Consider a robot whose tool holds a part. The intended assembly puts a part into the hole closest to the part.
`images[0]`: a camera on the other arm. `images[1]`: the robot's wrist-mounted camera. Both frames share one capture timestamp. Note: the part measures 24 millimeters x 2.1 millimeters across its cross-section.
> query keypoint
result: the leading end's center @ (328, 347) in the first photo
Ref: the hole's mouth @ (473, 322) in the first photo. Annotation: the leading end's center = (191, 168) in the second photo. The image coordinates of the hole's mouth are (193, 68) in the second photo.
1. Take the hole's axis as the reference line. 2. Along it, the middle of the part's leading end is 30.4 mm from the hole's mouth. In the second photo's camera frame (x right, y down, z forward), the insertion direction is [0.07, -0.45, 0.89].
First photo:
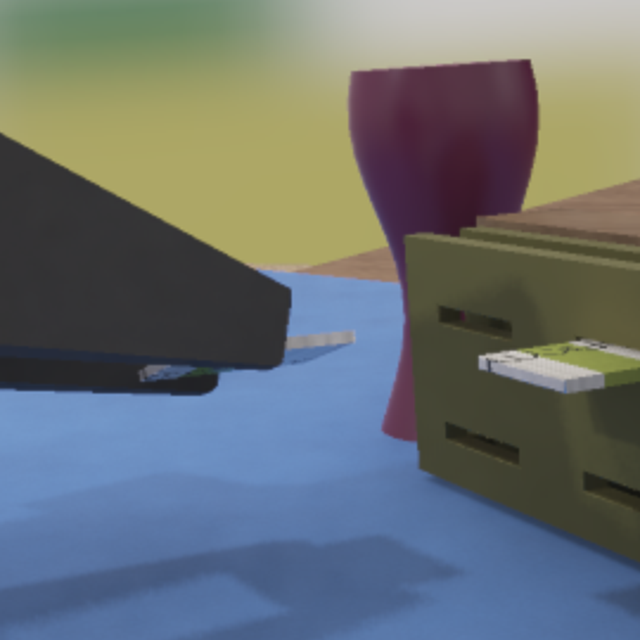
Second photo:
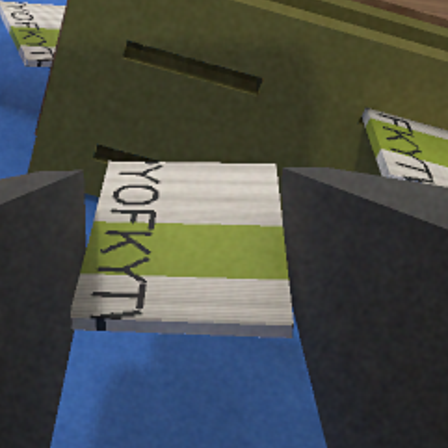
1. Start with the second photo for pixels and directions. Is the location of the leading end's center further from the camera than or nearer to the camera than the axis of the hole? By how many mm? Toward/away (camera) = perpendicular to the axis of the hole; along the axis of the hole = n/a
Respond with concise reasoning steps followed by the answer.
The second photo: leading end at (191, 168), hole at (193, 68)
The first photo: leading end at (328, 347), hole at (473, 322)
Let g be the gap along the axis, d the offset away from the second photo's camera, and s the offset to the right in the second photo
s ≈ 0.5 mm
In the second photo it looks 14.4 mm out along the axis: 0.45 g + 0.89 d = 14.4
In the first photo it looks 25.9 mm out along the axis: 0.86 g - 0.03 d - 0.51 s = 25.9
Solving: g = 30.4 mm, d = 0.8 mm
So: 0.8 mm further
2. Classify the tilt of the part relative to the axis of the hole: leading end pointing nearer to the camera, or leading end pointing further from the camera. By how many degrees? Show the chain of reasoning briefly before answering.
Leading end at (191, 168)
30 mm back along its center line: (181, 314)
If it were straight, that would be at (185, 322)
The difference has a component of 7.0 px nearer to the camera
At about 6.8 px/mm, that's 7.0 / 6.8 = 1.0 mm
Its rear end leans asin(1.0 / 30) = 2° that way, so its leading end points further from the camera
So: 2° further
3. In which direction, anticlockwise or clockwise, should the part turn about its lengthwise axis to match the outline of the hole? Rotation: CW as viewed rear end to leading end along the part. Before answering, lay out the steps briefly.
Across its leading end, its midline runs from (109, 166) to (275, 169)
Matched to the hole, that would run from (112, 145) to (271, 190)
So it's rolled about 18° anticlockwise
So: clockwise
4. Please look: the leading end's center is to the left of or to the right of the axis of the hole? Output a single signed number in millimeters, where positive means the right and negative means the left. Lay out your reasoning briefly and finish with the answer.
Leading end at (191, 168), hole at (193, 68)
Gap along the axis ≈ 30.4 mm
Pushed straight in, it lands at (195, 72)
Its miss has a component of 2.7 px to the right
Scale that way ≈ 5.58 px/mm
Offset = 2.7 / 5.58 = 0.5 mm
So: +0.5
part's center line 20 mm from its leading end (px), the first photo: (223, 358)
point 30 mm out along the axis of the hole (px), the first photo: (328, 343)
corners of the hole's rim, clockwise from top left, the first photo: (438, 306), (510, 322), (511, 341), (439, 323)
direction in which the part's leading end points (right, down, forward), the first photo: [0.94, -0.06, 0.33]
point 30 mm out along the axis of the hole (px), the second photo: (188, 162)
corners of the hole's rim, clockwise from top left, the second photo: (127, 41), (263, 79), (257, 95), (122, 57)
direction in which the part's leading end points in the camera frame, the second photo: [0.09, -0.42, 0.90]
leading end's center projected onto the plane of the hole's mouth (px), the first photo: (475, 326)
